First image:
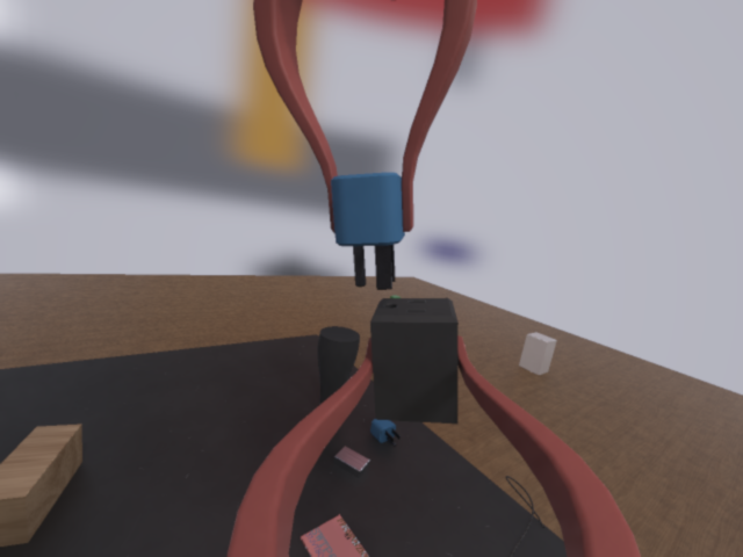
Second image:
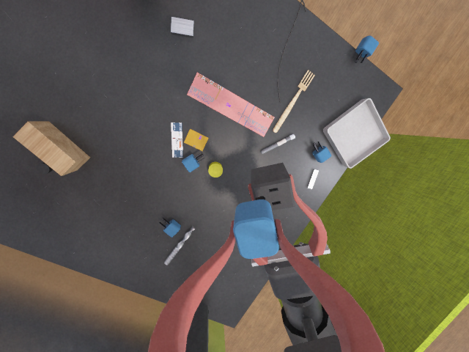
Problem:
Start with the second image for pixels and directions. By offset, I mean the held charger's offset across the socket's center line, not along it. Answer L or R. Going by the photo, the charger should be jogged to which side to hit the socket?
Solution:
R

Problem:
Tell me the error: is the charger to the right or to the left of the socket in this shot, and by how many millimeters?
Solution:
To the left, 12.3 millimeters

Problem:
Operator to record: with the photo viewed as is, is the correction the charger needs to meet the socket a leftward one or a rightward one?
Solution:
Rightward
